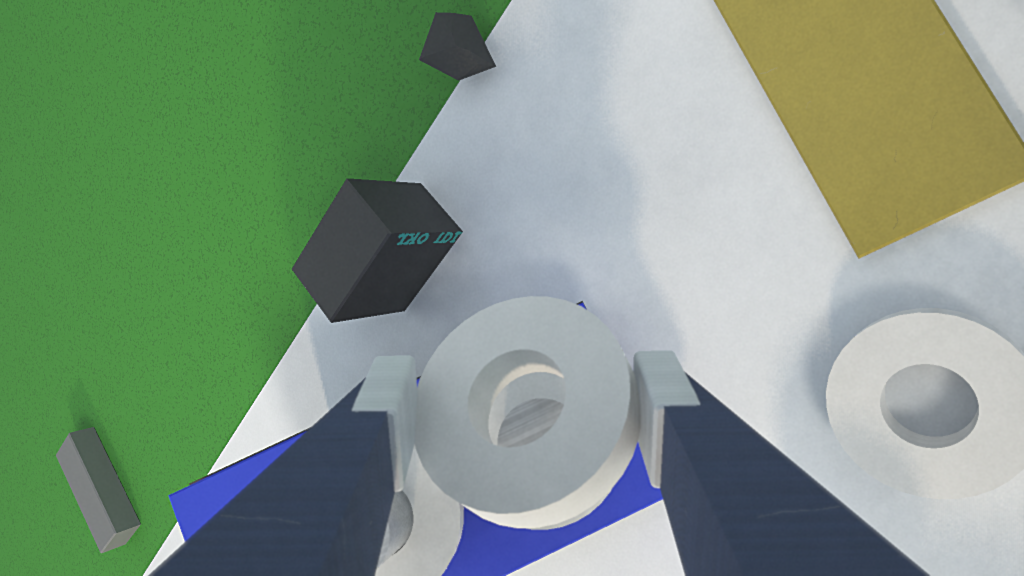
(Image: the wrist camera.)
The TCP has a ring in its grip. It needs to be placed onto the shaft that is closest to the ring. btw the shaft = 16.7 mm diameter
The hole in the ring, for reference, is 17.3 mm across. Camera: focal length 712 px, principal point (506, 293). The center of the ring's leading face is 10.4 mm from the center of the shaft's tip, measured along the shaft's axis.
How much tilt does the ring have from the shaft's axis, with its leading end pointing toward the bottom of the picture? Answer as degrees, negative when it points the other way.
20
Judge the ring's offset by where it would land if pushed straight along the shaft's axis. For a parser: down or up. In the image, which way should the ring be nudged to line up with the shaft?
down
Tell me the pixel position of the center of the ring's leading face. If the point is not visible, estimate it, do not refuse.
(534, 417)
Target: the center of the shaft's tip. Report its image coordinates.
(541, 443)
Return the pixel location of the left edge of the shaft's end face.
(497, 442)
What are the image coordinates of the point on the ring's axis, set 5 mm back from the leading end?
(524, 406)
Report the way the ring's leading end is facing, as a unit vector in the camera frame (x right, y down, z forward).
[0.36, 0.50, 0.79]
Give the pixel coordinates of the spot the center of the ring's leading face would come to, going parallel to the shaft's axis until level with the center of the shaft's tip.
(533, 418)
